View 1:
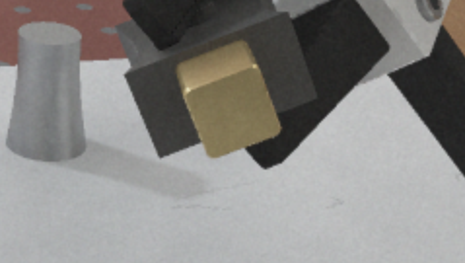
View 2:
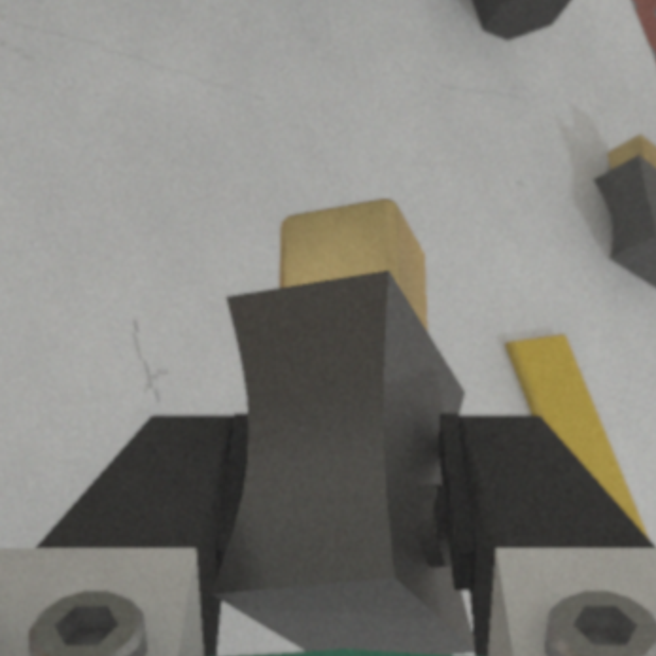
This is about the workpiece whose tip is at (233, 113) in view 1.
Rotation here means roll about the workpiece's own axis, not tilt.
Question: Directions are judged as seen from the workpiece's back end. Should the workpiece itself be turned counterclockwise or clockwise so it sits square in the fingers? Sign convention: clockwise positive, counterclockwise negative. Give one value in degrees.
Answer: 19
